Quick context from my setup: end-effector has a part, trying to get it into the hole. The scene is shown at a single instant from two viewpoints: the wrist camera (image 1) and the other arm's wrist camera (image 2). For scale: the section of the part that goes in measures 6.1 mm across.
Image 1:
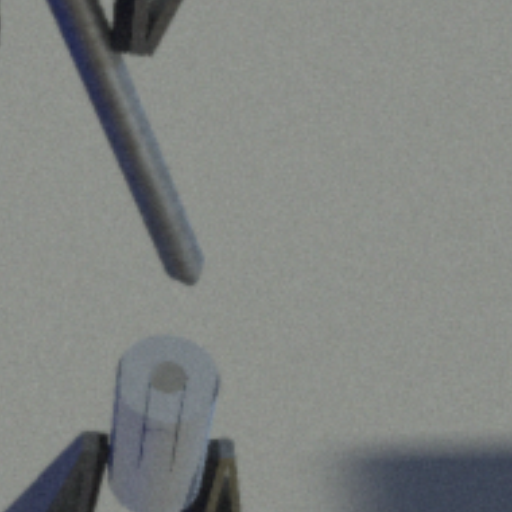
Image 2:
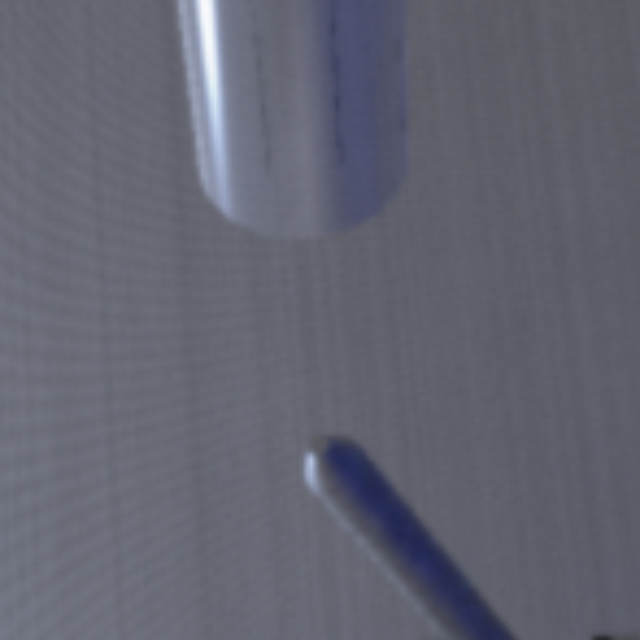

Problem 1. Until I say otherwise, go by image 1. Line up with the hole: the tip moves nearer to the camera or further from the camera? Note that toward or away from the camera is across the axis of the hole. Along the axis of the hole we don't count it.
Further
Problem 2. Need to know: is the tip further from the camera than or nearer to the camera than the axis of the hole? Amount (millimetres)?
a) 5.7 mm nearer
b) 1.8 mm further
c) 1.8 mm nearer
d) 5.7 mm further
a
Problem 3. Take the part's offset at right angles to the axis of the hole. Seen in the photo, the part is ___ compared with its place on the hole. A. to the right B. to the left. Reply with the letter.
A
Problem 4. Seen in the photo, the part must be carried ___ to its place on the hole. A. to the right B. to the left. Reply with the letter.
B
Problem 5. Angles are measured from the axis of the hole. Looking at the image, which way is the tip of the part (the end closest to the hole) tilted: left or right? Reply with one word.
right
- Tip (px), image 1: x=191, y=280
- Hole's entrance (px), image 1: x=168, y=377
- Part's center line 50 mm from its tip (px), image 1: x=80, y=16
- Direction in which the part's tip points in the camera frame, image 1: [0.30, 0.77, 0.57]
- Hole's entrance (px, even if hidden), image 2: x=304, y=160
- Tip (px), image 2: x=318, y=445
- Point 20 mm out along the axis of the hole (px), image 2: x=315, y=311
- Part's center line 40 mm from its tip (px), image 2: x=469, y=625
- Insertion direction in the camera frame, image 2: [-0.03, -0.76, -0.65]
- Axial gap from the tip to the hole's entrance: 32.7 mm
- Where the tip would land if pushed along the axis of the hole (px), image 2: x=299, y=210
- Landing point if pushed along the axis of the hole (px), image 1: x=172, y=406
